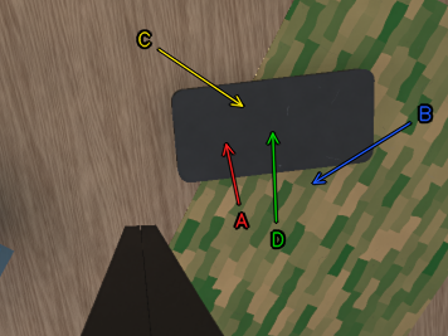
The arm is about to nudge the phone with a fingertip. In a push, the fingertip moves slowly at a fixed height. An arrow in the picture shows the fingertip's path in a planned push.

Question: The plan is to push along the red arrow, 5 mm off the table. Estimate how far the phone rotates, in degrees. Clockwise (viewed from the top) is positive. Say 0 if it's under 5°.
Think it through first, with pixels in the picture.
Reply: The push goes from (238, 203) to (226, 144).
In the picture, it goes mostly up.
The center of mass is at (272, 126).
The push's line passes left of the center of mass.
Pushing up, left of the center of mass, turns it clockwise.
Answer: 18
